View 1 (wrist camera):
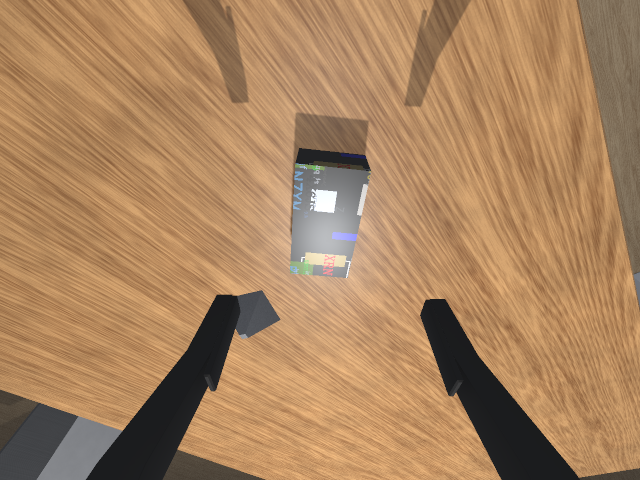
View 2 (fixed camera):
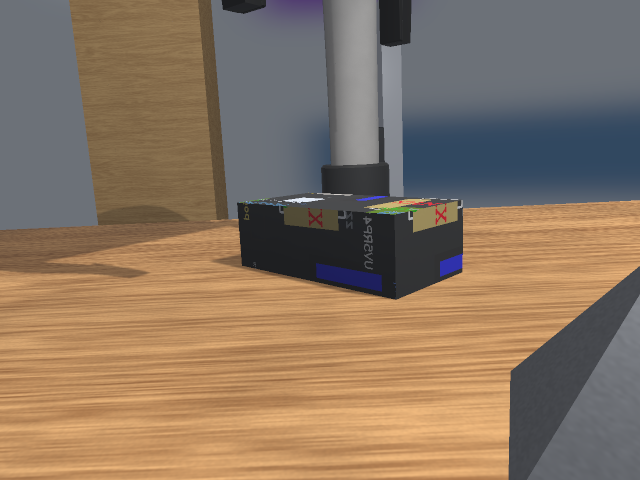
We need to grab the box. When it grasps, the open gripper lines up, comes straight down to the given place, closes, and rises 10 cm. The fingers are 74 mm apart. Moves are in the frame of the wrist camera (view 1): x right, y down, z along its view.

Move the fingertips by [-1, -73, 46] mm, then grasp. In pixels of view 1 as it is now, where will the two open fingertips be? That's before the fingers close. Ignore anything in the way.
[260, 156] and [389, 159]

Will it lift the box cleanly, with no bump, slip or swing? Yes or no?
Yes

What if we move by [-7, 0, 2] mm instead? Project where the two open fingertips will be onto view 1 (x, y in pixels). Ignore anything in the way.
[223, 302] and [403, 306]

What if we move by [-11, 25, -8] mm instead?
[204, 374] and [401, 378]

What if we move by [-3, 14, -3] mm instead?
[229, 341] and [417, 345]

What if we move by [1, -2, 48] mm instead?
[264, 281] and [392, 284]

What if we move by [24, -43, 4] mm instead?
[300, 199] and [476, 202]

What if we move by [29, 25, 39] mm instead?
[312, 333] and [447, 335]

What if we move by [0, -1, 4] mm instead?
[242, 299] and [418, 302]

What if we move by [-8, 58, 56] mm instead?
[252, 376] and [373, 378]
